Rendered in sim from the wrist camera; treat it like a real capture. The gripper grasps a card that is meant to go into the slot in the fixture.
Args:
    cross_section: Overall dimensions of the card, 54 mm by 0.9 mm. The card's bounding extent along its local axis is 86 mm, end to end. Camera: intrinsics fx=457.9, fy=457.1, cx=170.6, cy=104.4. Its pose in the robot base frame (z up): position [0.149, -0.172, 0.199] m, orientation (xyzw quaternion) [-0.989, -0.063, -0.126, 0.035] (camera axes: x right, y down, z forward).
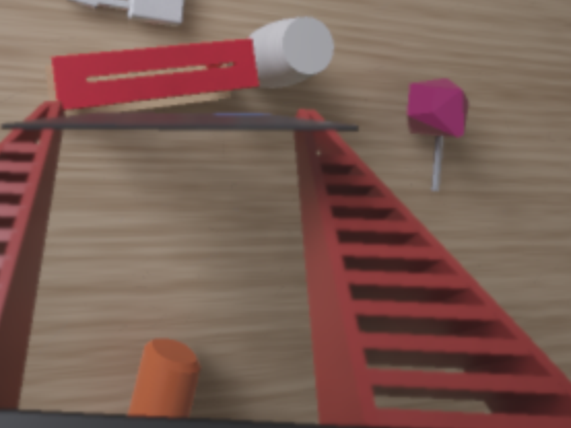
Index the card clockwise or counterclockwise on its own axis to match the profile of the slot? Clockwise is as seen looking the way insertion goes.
counterclockwise
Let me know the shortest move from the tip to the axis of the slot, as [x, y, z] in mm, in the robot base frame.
[-5.0, 15.0, 0.0]
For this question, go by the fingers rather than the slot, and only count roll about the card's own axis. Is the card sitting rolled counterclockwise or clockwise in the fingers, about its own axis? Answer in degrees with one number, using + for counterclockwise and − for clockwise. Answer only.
2
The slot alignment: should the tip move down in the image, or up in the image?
up
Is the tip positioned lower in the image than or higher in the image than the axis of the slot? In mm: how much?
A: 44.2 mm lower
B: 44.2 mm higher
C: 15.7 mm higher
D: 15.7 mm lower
D
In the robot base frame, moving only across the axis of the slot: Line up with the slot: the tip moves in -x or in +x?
-x
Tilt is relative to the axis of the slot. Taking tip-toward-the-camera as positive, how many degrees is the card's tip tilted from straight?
-16 degrees
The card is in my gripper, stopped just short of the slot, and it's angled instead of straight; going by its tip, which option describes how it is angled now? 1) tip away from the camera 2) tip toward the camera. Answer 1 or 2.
1
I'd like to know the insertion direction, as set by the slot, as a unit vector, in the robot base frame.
[0.00, 0.00, -1.00]
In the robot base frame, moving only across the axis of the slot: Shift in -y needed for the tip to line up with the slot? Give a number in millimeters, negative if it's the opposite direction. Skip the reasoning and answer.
-15.0
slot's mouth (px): (164, 71)
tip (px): (178, 114)
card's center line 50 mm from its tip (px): (178, 119)
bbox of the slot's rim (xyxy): [88, 61, 234, 81]
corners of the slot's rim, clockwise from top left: (88, 76), (233, 61), (234, 65), (89, 81)
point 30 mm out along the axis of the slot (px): (189, 58)
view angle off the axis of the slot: 16°
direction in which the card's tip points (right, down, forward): [0.02, 0.00, 1.00]
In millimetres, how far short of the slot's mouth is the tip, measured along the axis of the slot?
Hard to tell at this size: about 0 to 16 mm. A closer look would settle it.
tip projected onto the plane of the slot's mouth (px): (173, 114)
